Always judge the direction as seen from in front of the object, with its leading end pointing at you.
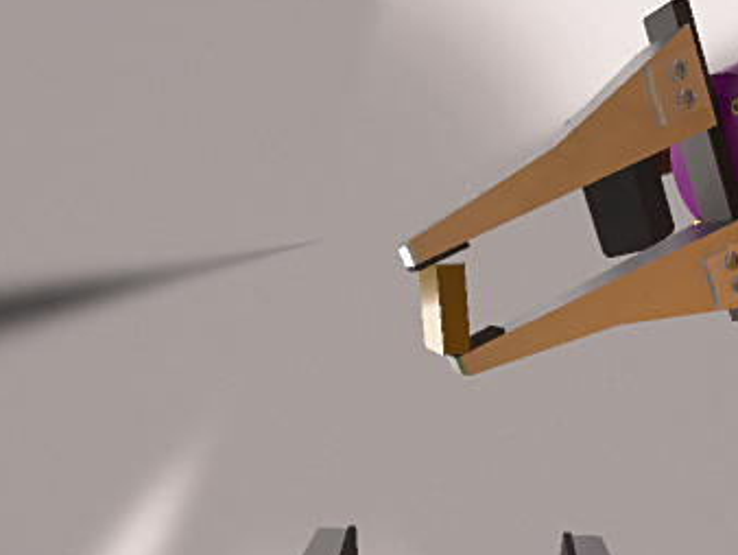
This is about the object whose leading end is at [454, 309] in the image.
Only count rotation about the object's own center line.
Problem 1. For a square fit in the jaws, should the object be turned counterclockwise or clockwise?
counterclockwise
